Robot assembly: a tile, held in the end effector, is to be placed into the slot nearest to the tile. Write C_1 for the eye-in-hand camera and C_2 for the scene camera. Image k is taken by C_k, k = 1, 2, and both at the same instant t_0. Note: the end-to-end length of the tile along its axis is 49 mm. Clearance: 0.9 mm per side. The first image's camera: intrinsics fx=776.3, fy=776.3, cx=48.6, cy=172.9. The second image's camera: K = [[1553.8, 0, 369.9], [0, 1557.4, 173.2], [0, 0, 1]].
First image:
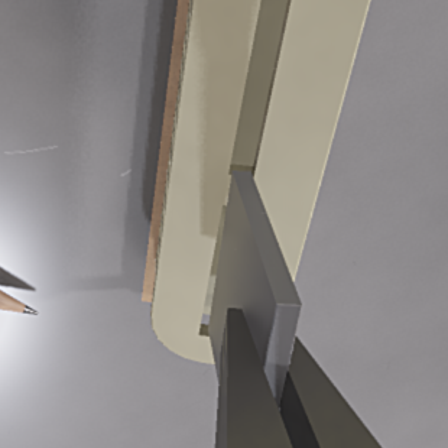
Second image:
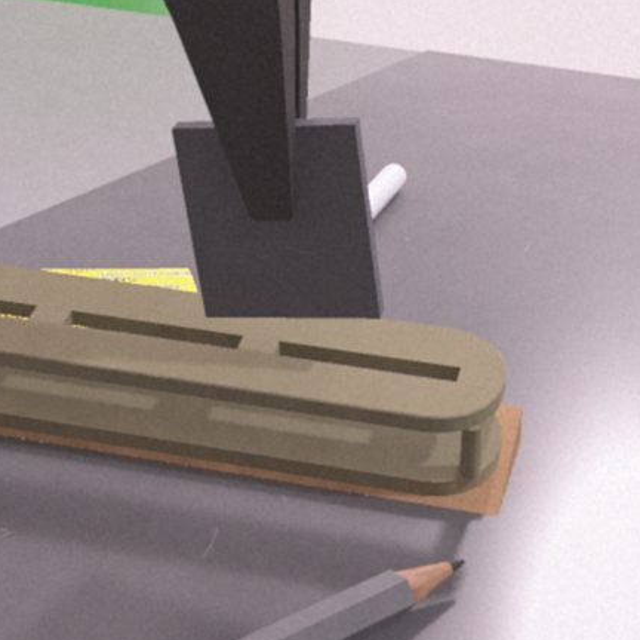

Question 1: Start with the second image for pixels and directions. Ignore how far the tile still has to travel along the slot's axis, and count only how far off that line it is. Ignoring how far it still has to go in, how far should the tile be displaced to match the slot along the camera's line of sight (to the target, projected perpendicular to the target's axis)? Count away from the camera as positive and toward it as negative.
-3.4 mm
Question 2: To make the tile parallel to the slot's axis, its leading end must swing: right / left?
left
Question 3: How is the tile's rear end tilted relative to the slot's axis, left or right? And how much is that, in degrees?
left, 6.8 deg
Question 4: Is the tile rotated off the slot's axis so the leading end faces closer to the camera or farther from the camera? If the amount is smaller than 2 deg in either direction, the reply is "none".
closer
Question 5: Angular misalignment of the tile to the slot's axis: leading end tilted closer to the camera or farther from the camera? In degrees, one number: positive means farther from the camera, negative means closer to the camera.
-8.2
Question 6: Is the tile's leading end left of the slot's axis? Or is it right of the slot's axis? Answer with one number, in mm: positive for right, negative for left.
-16.9
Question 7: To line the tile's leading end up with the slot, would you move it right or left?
right
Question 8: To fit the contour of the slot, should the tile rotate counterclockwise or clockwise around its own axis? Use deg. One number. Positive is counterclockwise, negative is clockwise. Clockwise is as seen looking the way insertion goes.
-0.3
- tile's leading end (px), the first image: x=228, y=254
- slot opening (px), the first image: x=221, y=276
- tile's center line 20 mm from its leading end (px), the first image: x=242, y=306
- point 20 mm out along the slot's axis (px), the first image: x=221, y=333
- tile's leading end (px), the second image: x=294, y=314
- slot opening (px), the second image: x=366, y=361
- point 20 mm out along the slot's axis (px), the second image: x=366, y=293
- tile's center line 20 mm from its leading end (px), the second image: x=282, y=238
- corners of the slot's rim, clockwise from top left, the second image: x=279, y=340, x=460, y=367, x=456, y=382, x=272, y=355
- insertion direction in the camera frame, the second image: [0.00, 0.85, 0.53]
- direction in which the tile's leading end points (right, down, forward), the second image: [0.12, 0.91, 0.40]
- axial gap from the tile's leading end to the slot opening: 11.7 mm
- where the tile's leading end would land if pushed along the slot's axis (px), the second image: x=295, y=353
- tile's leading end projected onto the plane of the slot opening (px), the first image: x=227, y=222
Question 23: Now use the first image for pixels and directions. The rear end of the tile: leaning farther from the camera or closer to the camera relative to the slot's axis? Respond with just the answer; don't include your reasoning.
closer
